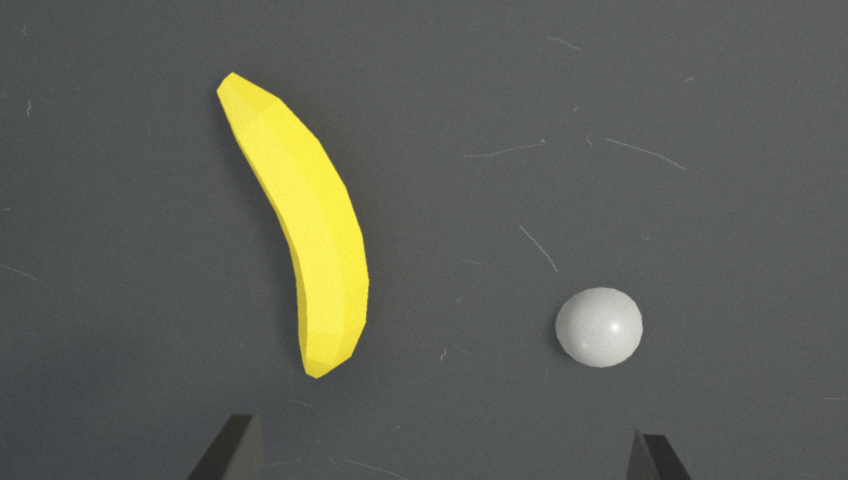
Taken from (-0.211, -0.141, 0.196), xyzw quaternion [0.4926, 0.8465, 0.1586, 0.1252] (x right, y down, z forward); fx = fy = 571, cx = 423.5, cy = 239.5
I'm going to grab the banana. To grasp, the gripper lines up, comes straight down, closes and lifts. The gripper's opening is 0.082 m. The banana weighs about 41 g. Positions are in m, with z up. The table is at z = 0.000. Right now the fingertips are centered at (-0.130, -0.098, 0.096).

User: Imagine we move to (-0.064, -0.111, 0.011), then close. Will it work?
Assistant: No.

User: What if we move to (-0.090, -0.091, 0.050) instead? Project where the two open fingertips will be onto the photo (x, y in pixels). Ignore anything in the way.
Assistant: (281, 424) and (533, 436)
